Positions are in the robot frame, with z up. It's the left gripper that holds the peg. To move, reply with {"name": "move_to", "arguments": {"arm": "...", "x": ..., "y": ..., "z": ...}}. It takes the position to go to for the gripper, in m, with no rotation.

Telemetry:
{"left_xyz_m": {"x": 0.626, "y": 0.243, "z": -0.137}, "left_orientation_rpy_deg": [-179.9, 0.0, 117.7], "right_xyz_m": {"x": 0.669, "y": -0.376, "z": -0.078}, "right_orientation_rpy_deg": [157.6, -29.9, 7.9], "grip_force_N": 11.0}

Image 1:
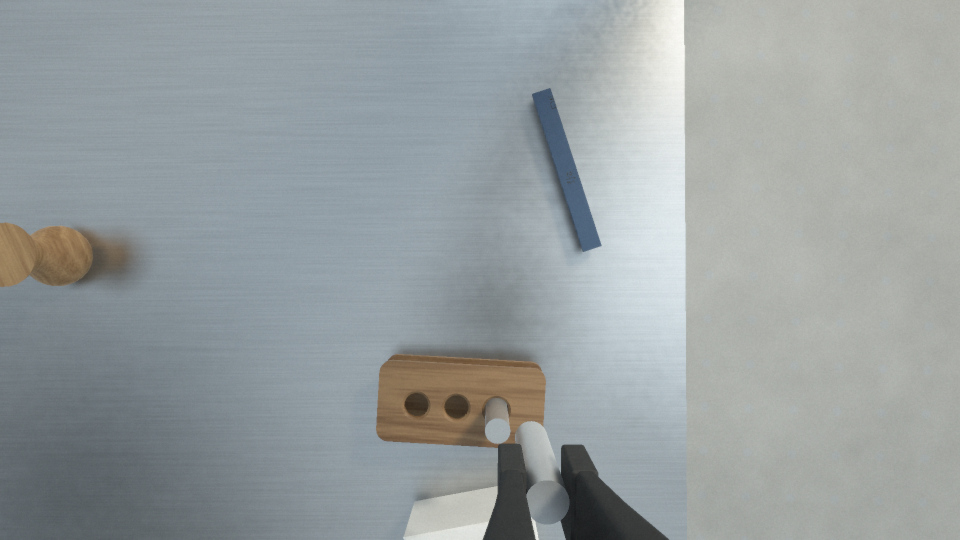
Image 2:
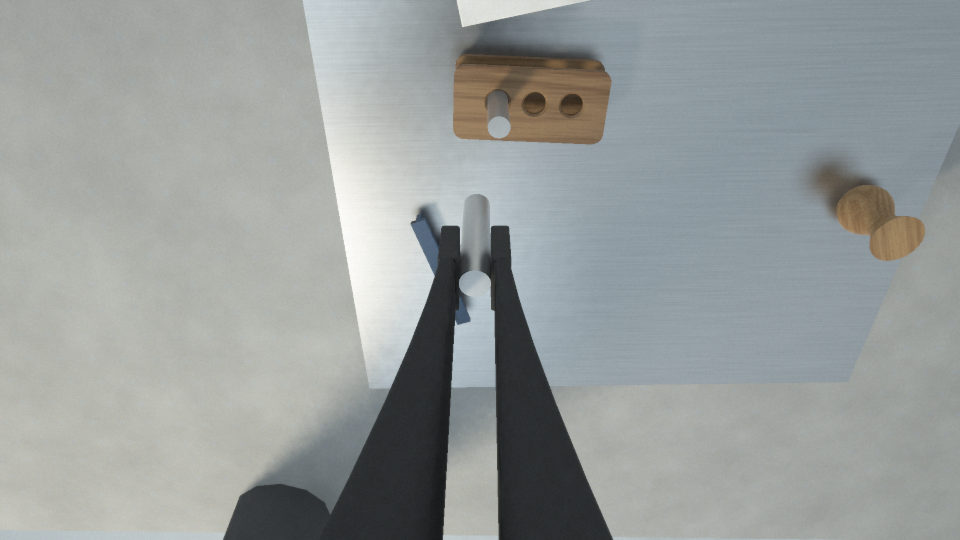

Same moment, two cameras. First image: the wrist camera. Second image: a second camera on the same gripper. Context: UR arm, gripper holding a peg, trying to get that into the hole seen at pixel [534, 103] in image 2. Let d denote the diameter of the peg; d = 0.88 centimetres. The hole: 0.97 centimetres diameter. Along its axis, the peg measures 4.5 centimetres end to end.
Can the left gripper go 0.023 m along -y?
{"name": "move_to", "arguments": {"arm": "left", "x": 0.626, "y": 0.220, "z": -0.137}}
